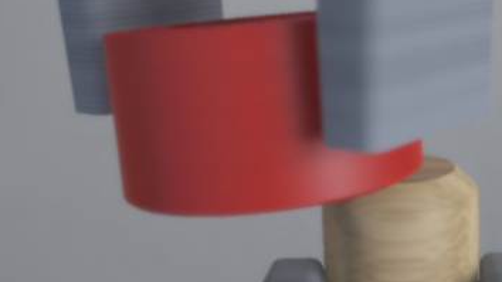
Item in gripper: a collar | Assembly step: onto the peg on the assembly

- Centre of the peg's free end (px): [399, 167]
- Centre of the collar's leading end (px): [277, 176]
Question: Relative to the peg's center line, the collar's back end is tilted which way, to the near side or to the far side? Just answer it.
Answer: Far side
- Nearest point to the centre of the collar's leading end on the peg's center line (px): [398, 149]
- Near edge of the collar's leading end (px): [265, 214]
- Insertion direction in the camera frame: [0.02, 0.99, 0.17]
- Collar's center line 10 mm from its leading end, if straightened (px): [271, 52]
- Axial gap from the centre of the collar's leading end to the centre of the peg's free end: 0.2 cm
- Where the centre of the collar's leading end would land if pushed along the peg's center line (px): [278, 196]
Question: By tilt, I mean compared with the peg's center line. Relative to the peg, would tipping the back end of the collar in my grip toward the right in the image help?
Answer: Yes
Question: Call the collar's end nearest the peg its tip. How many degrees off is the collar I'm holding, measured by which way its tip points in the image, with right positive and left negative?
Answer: 4°
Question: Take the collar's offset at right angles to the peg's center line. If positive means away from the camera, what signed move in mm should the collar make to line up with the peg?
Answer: +7 mm
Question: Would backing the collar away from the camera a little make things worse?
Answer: No
